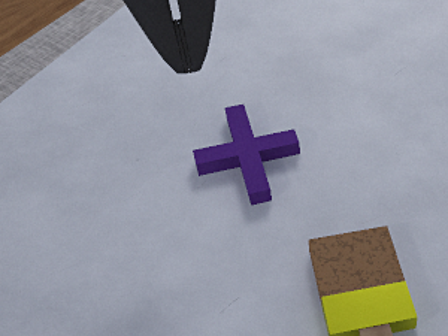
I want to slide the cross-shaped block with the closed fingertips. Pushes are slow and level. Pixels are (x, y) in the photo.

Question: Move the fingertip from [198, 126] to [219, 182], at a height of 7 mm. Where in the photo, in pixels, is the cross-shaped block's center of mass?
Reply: [247, 152]

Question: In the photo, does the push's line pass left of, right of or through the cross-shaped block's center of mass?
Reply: Left of it

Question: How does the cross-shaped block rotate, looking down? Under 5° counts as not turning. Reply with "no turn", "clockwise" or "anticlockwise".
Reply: anticlockwise
